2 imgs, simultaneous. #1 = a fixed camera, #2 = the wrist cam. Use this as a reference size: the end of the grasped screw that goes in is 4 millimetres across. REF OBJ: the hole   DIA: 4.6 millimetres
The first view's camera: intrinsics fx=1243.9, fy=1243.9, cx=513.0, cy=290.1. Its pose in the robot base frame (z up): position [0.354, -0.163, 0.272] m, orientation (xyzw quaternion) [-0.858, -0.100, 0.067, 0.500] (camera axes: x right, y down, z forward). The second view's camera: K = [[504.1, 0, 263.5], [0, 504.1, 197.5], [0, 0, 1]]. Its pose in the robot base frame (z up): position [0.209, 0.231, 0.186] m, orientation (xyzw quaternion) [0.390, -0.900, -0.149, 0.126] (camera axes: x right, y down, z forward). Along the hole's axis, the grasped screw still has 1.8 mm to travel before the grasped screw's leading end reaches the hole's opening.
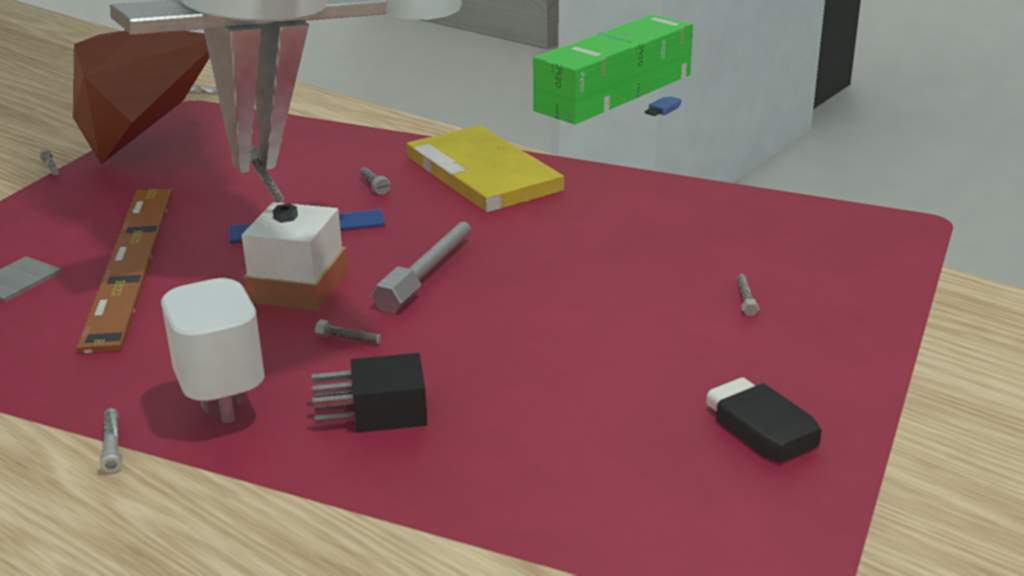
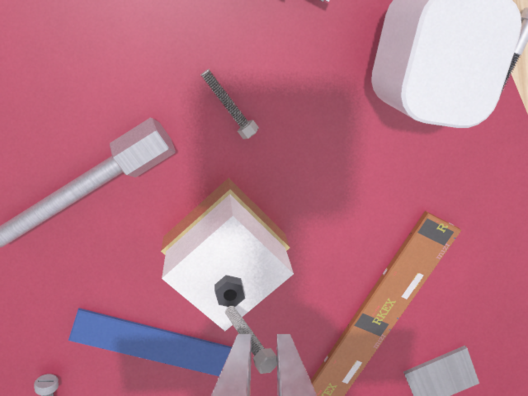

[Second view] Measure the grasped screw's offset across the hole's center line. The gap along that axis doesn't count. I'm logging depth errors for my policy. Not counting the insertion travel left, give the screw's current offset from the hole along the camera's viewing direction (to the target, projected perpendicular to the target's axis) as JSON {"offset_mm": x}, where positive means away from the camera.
{"offset_mm": 5}

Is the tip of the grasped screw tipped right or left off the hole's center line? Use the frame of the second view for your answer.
Left

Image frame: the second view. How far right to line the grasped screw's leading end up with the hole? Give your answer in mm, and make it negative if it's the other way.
1

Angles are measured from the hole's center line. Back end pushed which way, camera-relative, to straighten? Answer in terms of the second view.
Toward the camera.
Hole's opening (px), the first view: (284, 208)
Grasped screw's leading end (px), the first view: (280, 200)
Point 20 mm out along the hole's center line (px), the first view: (279, 166)
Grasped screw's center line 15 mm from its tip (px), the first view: (263, 173)
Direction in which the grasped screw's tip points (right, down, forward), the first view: [0.38, 0.74, 0.56]
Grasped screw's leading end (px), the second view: (229, 310)
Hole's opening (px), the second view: (230, 295)
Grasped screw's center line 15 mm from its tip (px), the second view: (249, 338)
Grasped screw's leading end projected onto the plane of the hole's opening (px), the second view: (229, 307)
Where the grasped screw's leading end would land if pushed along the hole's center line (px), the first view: (280, 204)
